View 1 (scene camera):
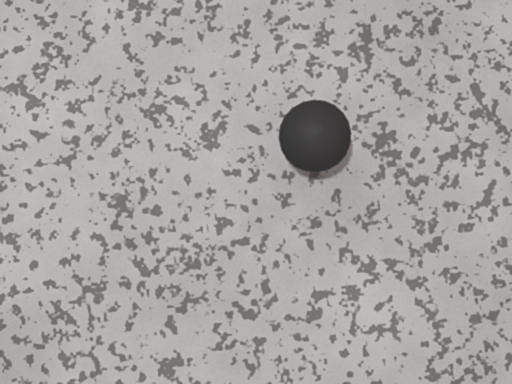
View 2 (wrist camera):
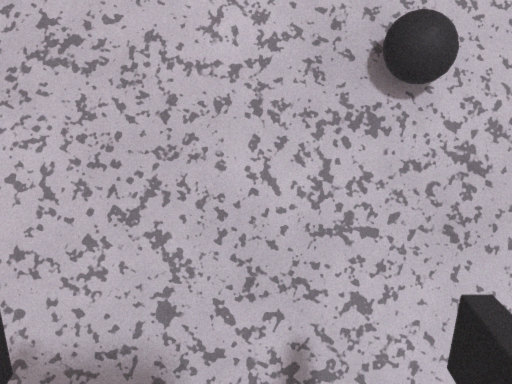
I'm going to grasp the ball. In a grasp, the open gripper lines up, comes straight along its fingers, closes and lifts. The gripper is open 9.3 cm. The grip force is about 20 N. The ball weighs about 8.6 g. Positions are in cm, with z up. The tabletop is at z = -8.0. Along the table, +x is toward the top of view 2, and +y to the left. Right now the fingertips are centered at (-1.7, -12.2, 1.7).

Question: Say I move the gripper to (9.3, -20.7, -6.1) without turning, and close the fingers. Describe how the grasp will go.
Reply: It's held firmly, and lifts cleanly.

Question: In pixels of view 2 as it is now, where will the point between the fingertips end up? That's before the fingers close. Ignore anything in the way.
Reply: (443, 33)

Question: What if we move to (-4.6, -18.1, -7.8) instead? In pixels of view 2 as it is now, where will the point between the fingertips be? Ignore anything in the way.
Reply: (382, 380)

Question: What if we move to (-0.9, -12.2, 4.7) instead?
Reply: (234, 311)
